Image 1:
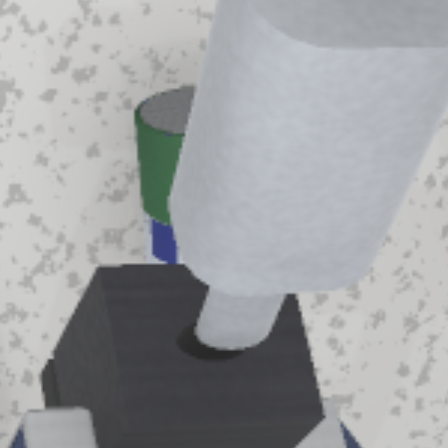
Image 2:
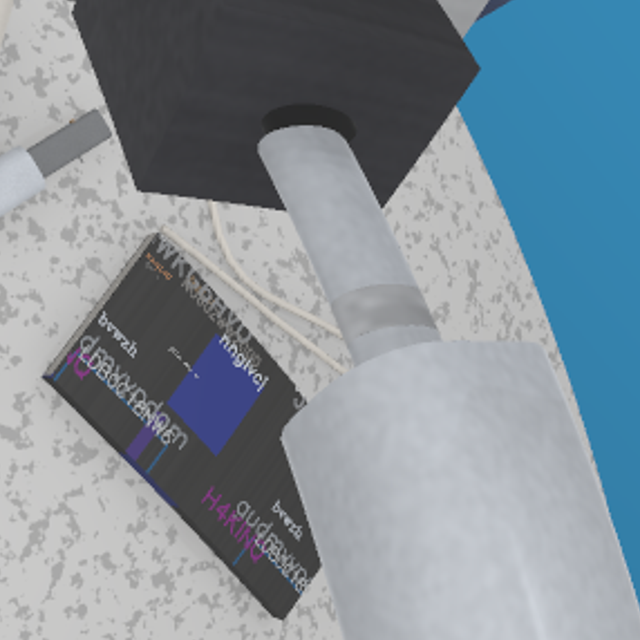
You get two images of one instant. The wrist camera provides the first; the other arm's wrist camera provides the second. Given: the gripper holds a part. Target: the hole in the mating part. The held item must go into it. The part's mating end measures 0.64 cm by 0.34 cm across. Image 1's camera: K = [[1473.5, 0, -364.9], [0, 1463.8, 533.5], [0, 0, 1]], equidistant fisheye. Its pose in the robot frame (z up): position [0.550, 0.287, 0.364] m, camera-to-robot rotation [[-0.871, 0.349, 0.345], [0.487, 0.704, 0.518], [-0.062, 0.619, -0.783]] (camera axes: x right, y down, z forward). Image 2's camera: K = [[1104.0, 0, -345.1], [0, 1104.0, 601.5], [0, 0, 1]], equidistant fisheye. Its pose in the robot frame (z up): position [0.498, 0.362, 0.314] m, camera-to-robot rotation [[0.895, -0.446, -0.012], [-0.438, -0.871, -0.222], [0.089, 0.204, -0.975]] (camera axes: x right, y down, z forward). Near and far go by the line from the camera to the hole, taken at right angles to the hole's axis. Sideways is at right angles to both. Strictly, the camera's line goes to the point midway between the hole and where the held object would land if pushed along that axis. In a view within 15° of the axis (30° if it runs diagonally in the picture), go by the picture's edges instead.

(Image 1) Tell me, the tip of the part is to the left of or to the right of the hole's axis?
Right
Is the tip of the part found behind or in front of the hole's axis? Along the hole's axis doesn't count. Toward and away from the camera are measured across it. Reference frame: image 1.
Behind
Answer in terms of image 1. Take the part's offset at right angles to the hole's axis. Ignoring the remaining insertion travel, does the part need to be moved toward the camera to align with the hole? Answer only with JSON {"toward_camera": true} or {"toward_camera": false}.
{"toward_camera": true}
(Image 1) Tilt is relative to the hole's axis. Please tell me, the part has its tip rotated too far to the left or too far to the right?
Too far to the right.
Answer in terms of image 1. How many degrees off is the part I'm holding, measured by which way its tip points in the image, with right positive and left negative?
8.1°
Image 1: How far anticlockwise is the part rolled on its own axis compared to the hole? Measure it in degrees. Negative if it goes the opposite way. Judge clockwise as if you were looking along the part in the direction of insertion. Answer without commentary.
-1.2
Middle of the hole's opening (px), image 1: x=213, y=340
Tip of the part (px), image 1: x=232, y=331
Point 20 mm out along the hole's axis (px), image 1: x=300, y=221
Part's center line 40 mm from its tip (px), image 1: x=349, y=8
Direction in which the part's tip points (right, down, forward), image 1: [0.17, 0.36, 0.92]
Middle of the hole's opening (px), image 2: x=310, y=127
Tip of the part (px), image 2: x=301, y=143
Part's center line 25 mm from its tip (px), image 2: x=475, y=562
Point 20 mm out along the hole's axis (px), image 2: x=429, y=428
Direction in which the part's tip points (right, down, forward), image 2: [-0.13, -0.94, 0.31]
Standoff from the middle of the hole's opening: 1.5 mm
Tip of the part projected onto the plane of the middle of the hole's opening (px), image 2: x=293, y=124
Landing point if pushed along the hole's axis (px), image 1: x=226, y=339
